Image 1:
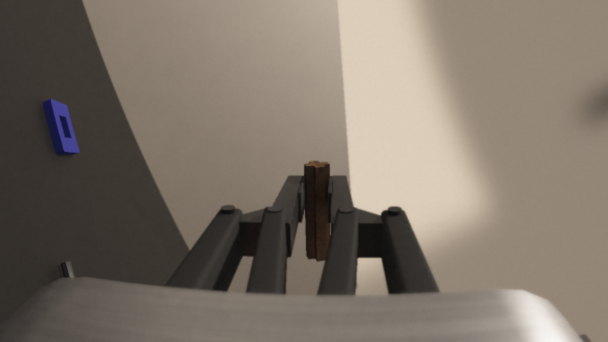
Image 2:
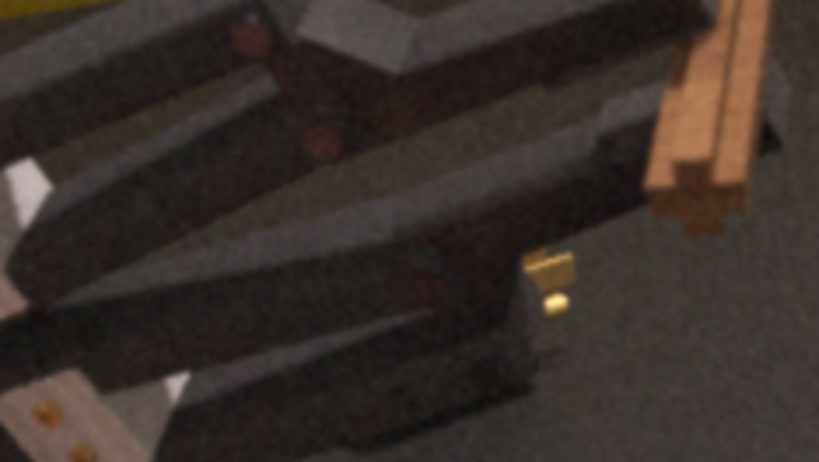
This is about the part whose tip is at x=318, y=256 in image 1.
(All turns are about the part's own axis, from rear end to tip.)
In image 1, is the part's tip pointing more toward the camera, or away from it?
away
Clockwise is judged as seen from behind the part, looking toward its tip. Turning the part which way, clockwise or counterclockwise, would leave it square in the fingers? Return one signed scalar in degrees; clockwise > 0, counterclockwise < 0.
19
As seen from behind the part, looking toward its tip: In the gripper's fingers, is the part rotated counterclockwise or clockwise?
counterclockwise
